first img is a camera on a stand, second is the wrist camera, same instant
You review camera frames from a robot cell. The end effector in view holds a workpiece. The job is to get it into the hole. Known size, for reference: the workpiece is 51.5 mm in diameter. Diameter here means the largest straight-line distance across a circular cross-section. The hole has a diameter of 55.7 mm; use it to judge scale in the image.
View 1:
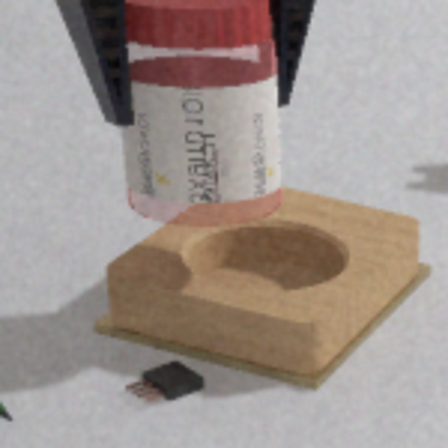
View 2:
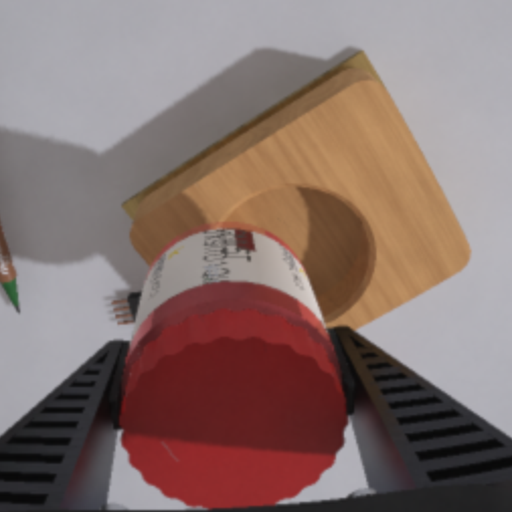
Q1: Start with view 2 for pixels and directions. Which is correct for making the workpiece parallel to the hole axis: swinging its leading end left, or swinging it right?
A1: right

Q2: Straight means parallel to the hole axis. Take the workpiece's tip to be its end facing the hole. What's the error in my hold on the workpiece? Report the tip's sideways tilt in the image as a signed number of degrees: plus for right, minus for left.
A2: -3°

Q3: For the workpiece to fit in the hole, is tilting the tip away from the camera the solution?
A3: No
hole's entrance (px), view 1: x=266, y=253
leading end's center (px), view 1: x=206, y=206
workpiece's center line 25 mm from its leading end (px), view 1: x=200, y=132
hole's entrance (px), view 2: x=291, y=263
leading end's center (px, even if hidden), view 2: x=226, y=297
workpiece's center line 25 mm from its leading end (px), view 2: x=228, y=336
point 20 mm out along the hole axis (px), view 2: x=297, y=294
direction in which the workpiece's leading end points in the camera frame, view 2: [0.02, -0.31, 0.95]
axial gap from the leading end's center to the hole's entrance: 21.9 mm
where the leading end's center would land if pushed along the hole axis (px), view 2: x=226, y=262
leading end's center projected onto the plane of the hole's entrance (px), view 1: x=209, y=265

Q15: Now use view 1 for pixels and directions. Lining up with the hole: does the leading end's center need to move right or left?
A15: right

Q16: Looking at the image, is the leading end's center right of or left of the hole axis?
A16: left
